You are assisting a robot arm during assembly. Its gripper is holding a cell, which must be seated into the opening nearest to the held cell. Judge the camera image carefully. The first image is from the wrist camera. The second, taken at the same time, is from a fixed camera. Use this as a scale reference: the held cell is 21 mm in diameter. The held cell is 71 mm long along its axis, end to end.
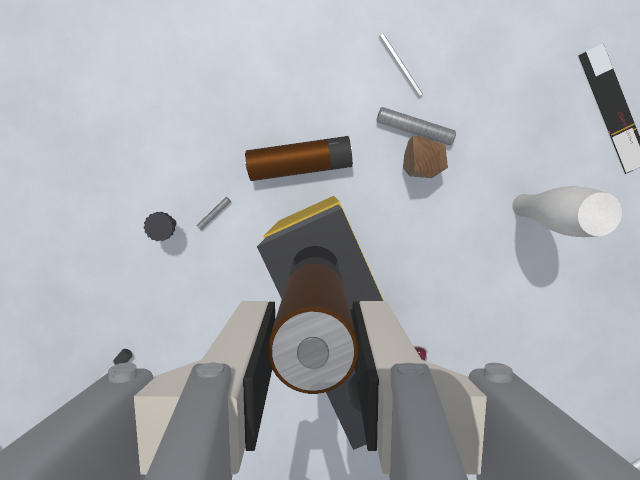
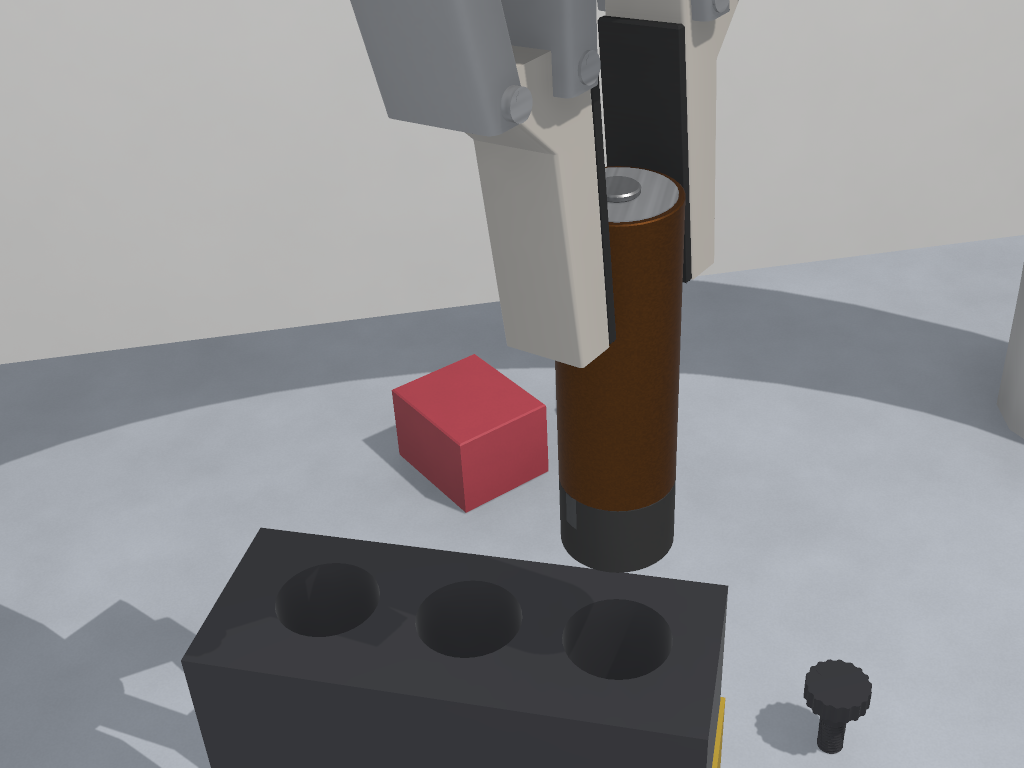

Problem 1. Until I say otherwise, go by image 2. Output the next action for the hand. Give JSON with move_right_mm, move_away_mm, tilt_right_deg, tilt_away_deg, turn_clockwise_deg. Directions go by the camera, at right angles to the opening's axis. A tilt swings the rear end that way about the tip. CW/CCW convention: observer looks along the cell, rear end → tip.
{"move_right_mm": 0.1, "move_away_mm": 0.3, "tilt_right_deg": 0, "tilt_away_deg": 0, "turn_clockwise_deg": 0}
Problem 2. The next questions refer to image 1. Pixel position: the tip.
[315, 284]
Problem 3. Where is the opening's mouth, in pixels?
[315, 270]
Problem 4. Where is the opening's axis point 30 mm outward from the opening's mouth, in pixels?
[314, 286]
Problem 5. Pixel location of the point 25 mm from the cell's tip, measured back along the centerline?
[314, 301]
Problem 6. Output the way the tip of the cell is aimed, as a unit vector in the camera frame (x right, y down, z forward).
[0.00, -0.13, 0.99]
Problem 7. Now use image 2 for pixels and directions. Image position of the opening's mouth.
[617, 638]
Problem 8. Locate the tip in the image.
[617, 535]
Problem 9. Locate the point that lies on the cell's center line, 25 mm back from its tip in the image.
[617, 427]
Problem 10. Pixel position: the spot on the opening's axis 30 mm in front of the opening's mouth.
[617, 523]
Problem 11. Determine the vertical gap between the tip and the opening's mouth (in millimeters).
27.2
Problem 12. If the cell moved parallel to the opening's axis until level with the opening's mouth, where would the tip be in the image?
[617, 638]
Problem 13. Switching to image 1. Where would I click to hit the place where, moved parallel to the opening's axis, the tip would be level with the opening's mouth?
[315, 270]
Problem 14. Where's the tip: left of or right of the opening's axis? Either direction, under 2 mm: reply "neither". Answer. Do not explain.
neither
